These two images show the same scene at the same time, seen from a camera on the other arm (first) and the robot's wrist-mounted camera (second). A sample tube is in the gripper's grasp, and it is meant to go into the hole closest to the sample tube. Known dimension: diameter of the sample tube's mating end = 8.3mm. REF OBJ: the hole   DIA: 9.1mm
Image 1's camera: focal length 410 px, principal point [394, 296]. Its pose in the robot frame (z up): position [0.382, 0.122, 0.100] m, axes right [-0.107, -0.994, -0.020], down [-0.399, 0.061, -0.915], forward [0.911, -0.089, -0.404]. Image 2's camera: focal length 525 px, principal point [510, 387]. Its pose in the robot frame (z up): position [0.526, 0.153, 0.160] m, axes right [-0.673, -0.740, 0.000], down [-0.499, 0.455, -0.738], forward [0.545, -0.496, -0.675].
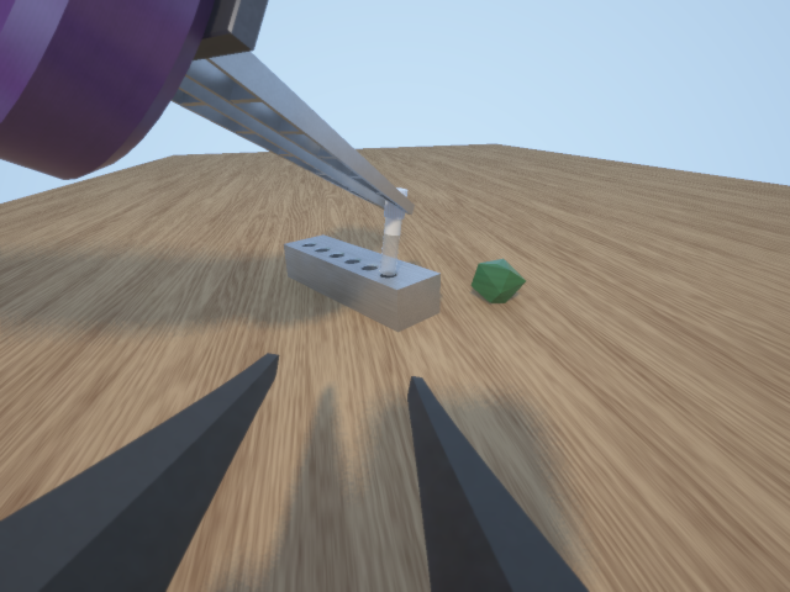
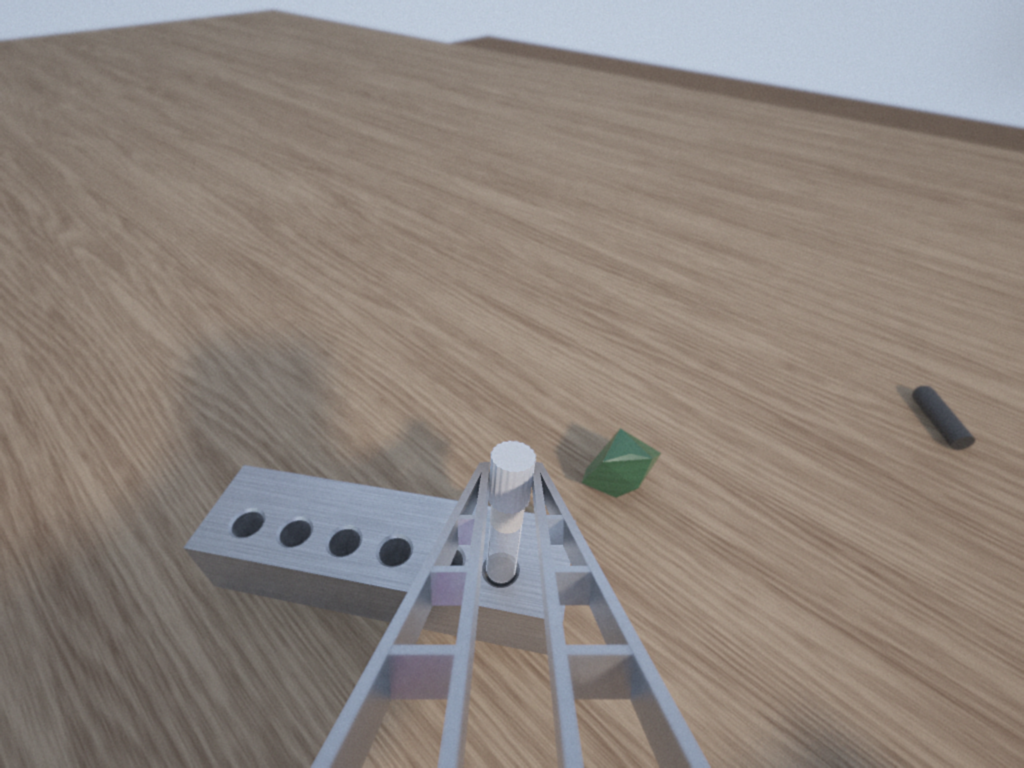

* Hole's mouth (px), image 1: [388, 274]
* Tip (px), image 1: [387, 273]
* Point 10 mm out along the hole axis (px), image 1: [387, 256]
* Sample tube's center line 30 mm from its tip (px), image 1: [394, 216]
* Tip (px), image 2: [500, 570]
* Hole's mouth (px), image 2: [500, 569]
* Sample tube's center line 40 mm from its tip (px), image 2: [512, 466]
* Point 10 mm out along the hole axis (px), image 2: [500, 550]
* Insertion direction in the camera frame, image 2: [0.00, 0.74, 0.68]
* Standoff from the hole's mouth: 1 mm
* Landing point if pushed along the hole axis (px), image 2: [500, 572]
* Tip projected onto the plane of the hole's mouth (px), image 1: [387, 274]

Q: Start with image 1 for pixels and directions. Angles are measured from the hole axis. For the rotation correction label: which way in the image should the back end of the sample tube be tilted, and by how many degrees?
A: Left, 7.8°

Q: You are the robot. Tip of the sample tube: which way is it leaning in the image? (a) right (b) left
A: b

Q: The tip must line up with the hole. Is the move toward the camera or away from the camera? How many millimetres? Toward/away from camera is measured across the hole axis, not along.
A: Away, 1 mm

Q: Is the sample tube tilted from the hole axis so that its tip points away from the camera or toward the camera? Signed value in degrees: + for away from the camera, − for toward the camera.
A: -2.7

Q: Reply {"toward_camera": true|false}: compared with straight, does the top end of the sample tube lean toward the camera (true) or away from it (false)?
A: {"toward_camera": false}

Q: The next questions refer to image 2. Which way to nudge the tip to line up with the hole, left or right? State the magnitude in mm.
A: 0 mm

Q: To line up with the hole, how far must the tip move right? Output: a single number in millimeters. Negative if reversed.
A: 0
